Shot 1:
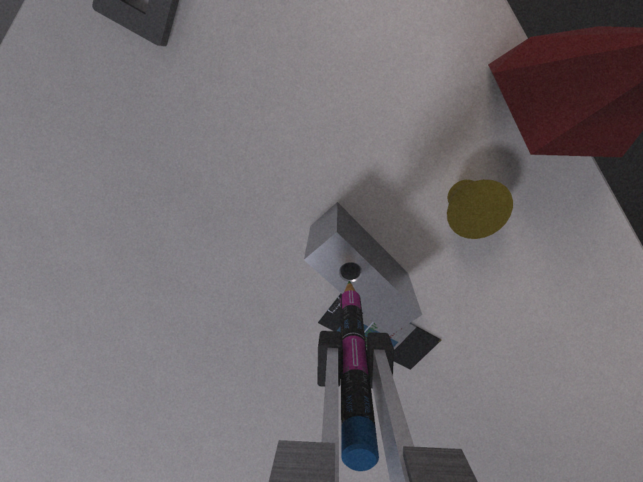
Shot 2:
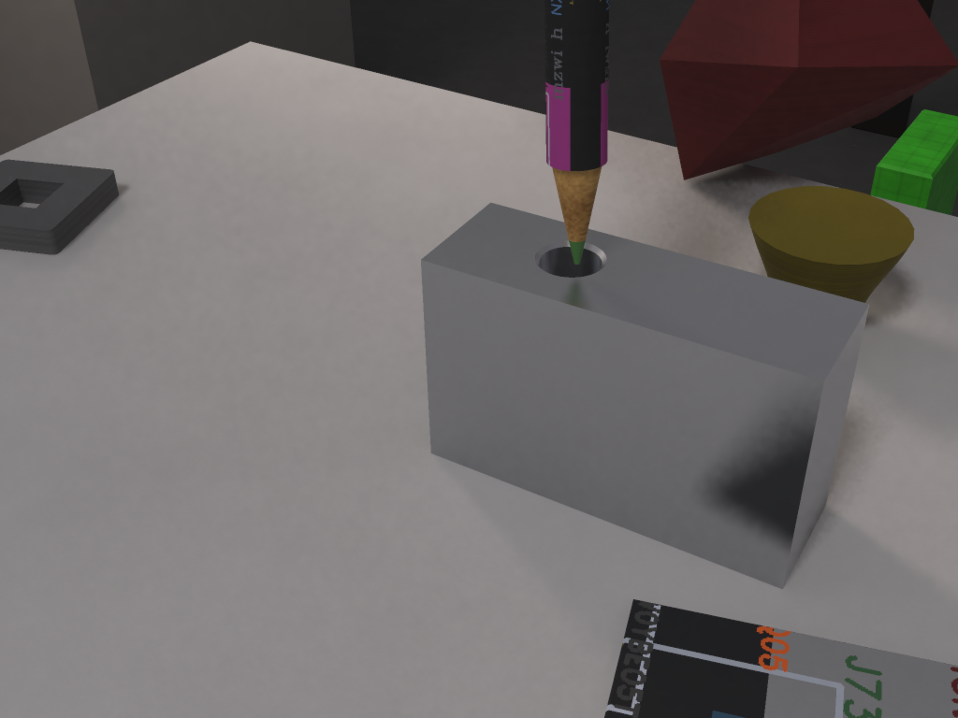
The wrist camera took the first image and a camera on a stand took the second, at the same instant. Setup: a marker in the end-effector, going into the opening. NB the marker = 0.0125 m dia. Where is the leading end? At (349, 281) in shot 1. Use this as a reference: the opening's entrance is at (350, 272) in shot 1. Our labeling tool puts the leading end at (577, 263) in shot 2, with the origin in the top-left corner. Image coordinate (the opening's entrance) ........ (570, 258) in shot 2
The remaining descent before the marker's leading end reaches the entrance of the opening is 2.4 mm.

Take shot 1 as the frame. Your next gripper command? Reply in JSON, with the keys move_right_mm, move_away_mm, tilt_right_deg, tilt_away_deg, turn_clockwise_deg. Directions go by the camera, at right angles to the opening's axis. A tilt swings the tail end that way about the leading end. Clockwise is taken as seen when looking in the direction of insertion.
{"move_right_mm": 1.2, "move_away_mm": -6.1, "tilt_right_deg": 0, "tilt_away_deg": 6, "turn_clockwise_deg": 0}
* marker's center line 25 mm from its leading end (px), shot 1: (350, 300)
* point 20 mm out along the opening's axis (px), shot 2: (573, 176)
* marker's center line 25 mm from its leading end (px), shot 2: (576, 152)
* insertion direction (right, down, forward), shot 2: [0.02, 0.81, 0.58]
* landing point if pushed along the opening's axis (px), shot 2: (576, 273)
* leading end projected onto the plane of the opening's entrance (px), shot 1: (349, 279)
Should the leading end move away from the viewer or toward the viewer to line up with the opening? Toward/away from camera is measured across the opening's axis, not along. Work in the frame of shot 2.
away
